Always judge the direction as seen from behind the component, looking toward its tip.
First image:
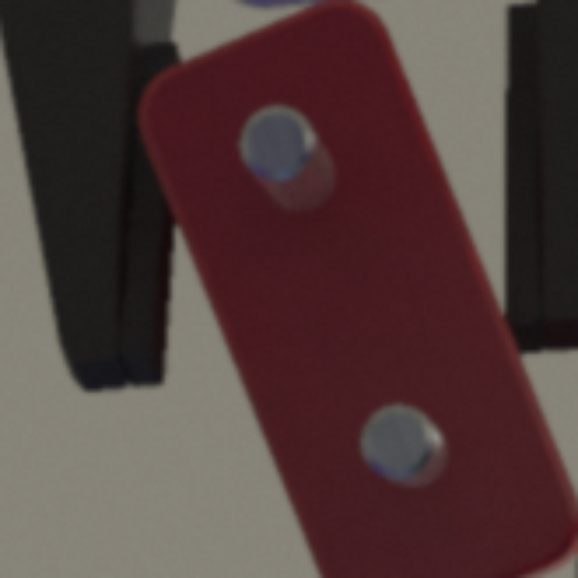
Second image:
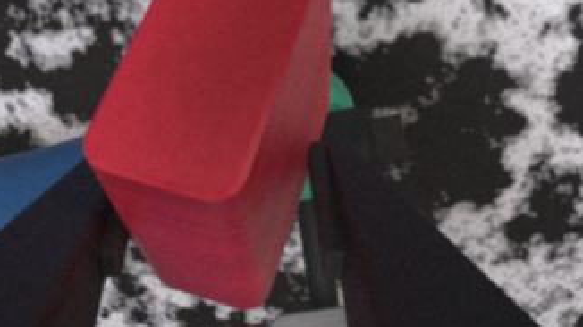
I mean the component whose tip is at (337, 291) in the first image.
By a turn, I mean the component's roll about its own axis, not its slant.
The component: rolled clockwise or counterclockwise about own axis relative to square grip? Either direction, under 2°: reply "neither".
Clockwise

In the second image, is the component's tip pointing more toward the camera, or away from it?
Away

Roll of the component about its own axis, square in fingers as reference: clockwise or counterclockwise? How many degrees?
Clockwise, 18°
